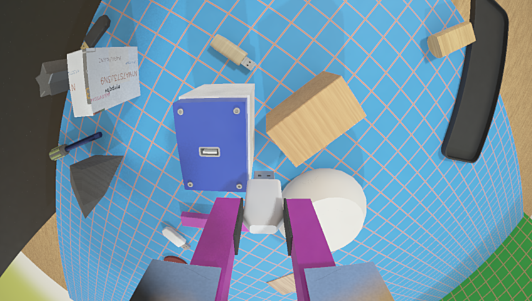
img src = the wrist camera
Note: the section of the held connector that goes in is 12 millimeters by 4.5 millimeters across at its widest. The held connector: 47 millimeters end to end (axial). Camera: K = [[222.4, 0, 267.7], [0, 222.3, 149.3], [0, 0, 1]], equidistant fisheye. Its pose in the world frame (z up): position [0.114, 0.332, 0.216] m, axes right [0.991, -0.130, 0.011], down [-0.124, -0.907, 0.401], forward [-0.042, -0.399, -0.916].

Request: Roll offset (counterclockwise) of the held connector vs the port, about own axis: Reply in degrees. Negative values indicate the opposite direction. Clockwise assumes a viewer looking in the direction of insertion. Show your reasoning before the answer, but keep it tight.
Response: Across its leading end, its midline runs from (254, 173) to (273, 174)
Matched to the port, that would run from (254, 173) to (273, 174)
So it's rolled about 0°
Answer: 0
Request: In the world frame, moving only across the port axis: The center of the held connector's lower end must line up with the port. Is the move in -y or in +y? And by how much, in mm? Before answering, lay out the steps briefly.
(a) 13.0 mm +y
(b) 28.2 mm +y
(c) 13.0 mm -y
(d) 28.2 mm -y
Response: Move right ≈ -37.3 mm, along [0.91, -0.41, 0.00]
Move away from the camera ≈ 2.5 mm, along [-0.41, -0.91, 0.00]
y: -37.3 × -0.41 + 2.5 × -0.91 = 13.0 mm
Answer: a
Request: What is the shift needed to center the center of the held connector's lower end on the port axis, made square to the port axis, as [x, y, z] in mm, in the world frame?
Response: [-35.0, 13.1, 0.0]
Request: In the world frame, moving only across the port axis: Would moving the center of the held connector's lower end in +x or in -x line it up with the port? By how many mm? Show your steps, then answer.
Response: Move right ≈ -37.3 mm, along [0.91, -0.41, 0.00]
Move away from the camera ≈ 2.5 mm, along [-0.41, -0.91, 0.00]
x: -37.3 × 0.91 + 2.5 × -0.41 = -35.0 mm
Answer: -x, 35.0 mm
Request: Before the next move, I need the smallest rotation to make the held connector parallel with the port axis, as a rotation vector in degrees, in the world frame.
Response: [-1, 1, 0]
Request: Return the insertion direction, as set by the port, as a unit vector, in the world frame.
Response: [0.00, 0.00, -1.00]
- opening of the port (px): (209, 151)
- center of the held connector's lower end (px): (264, 173)
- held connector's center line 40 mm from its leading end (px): (263, 218)
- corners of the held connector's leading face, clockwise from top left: (254, 170), (274, 170), (273, 177), (254, 176)
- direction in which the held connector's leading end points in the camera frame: [0.00, -0.42, 0.91]
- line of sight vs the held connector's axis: 31°
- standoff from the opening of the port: 14.3 mm
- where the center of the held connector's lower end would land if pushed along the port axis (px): (264, 163)
